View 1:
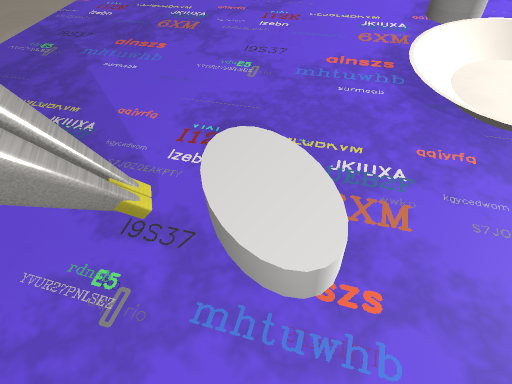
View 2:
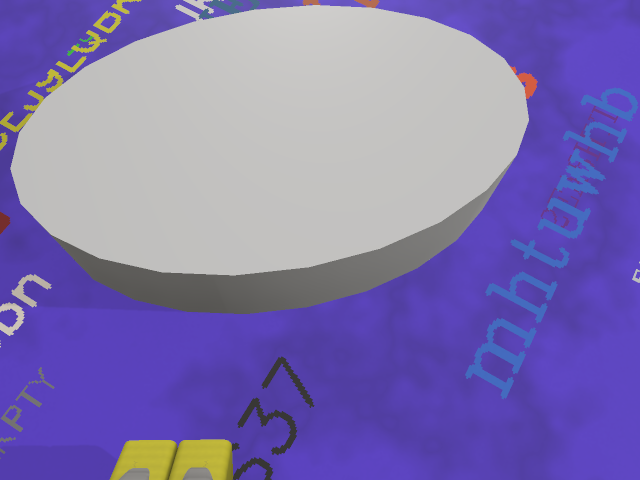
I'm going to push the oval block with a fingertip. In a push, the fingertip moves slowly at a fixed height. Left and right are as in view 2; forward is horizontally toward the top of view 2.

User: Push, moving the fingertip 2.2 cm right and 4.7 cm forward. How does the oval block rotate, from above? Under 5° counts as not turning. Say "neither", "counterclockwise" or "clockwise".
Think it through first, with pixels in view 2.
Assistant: The push goes from (179, 460) to (306, 222).
In view 2, it goes mostly up.
The center of mass is at (280, 158).
The push's line passes right of the center of mass.
Pushing up, right of the center of mass, turns it counterclockwise.
Answer: counterclockwise
